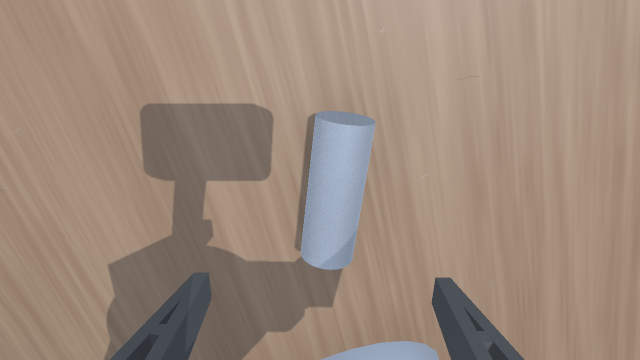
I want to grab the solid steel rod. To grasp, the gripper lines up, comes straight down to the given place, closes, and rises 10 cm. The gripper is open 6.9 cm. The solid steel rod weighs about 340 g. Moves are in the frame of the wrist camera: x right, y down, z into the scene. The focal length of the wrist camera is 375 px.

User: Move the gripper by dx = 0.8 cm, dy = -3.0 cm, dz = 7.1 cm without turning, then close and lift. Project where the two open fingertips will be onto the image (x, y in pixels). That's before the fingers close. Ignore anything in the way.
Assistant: (267, 184) and (406, 187)

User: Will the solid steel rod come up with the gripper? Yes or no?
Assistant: Yes

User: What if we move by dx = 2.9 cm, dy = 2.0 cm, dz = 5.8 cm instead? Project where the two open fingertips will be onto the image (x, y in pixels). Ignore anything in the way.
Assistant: (309, 292) and (458, 295)
